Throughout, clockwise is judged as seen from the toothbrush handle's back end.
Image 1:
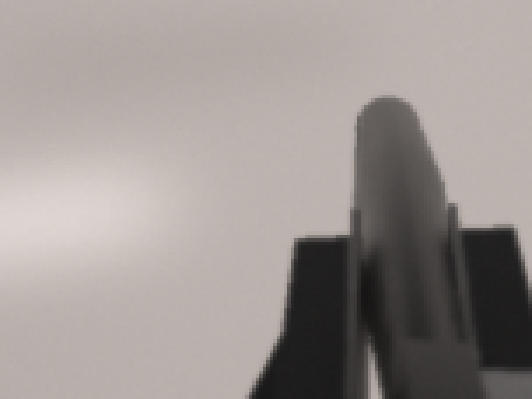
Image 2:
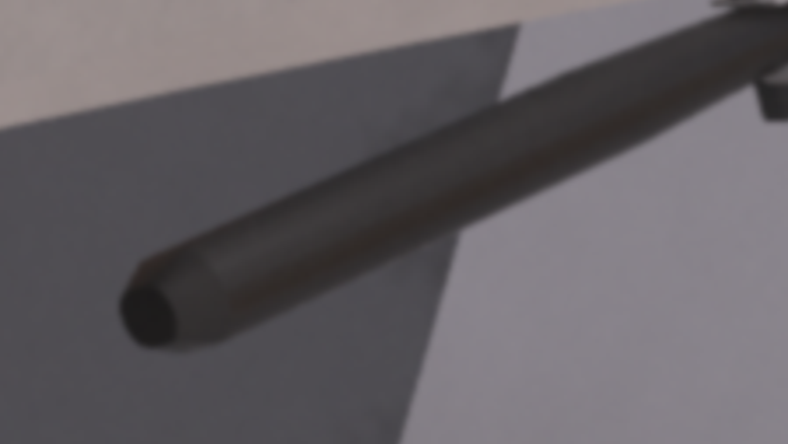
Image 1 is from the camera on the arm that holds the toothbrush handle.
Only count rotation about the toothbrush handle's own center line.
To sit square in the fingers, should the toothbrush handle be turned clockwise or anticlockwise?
Anticlockwise
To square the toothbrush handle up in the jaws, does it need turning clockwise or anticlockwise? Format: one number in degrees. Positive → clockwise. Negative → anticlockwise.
-7
